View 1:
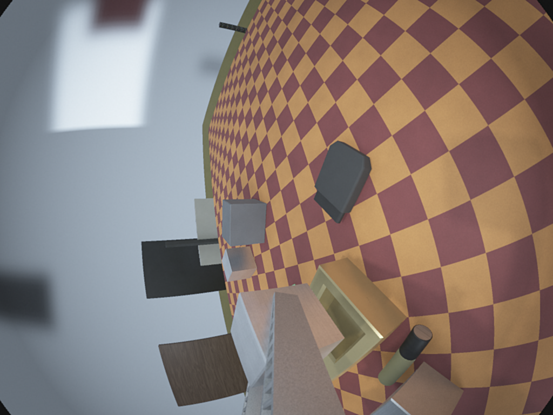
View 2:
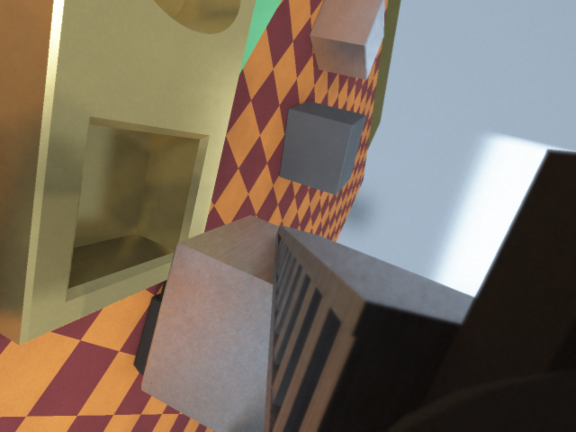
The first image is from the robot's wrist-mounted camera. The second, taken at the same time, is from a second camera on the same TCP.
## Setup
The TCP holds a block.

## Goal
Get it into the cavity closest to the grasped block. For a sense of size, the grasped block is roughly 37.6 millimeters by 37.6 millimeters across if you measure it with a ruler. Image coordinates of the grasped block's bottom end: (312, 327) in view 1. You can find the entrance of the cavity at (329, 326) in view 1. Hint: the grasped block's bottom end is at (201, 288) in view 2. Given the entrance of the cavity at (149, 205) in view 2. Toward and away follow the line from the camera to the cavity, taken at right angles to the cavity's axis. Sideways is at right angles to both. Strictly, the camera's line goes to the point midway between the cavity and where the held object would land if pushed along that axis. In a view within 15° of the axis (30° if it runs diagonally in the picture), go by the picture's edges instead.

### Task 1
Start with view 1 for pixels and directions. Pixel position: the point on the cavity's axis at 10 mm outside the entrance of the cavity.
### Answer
(318, 331)

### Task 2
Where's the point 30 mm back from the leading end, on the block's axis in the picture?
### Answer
(262, 340)

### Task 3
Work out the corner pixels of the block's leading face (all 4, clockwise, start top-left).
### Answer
(308, 284), (344, 337), (314, 365), (289, 320)

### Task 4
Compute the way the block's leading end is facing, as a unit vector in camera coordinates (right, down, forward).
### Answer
[0.89, 0.04, 0.45]

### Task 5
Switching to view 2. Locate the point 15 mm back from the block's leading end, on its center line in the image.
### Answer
(250, 311)

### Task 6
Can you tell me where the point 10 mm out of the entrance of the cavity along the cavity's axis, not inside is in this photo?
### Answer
(177, 216)

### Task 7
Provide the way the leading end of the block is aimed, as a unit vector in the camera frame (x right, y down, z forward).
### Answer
[-0.91, -0.35, 0.21]

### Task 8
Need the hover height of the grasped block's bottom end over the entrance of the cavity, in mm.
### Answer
22.9 mm

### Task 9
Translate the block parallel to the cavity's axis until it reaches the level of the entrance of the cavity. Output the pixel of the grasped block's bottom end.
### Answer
(136, 258)

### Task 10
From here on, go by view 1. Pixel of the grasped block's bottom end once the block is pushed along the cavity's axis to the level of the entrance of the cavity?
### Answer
(340, 314)

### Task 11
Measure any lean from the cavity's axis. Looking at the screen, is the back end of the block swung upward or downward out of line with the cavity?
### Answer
upward

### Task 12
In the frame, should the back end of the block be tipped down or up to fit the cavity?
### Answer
down

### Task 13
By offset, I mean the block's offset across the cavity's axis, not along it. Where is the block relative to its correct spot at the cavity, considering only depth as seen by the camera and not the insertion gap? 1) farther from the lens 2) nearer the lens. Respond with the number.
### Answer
2

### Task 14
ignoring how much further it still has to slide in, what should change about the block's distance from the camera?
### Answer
make it farther

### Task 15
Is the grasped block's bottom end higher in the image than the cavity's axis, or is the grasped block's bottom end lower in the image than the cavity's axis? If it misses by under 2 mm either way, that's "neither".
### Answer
Higher

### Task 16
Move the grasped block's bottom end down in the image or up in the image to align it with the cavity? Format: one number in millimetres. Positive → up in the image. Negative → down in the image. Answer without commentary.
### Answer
-4.0

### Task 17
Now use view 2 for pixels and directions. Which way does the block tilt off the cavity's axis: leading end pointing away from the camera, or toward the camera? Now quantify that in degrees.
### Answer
Toward, 5°

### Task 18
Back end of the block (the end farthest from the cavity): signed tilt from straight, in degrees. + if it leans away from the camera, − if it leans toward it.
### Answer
5°
